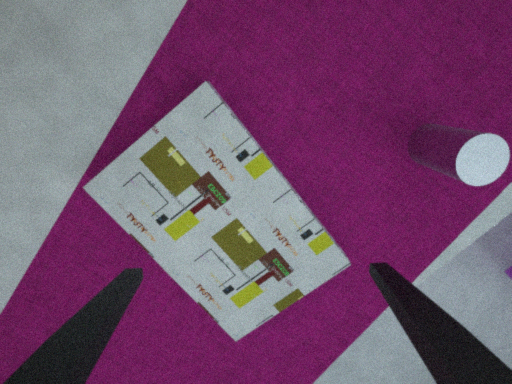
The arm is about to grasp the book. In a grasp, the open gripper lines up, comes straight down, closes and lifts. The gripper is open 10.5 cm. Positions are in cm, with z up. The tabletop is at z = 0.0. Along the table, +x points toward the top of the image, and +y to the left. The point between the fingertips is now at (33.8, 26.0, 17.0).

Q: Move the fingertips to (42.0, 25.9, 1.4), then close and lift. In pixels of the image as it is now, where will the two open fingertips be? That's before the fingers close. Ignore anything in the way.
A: (193, 89) and (317, 86)

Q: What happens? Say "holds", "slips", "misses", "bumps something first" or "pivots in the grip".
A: bumps something first

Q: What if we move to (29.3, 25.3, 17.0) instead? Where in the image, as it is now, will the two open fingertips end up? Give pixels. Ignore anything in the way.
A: (165, 351) and (373, 346)

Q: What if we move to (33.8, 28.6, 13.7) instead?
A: (114, 241) and (302, 236)

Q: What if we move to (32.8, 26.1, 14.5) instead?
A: (159, 263) and (350, 259)
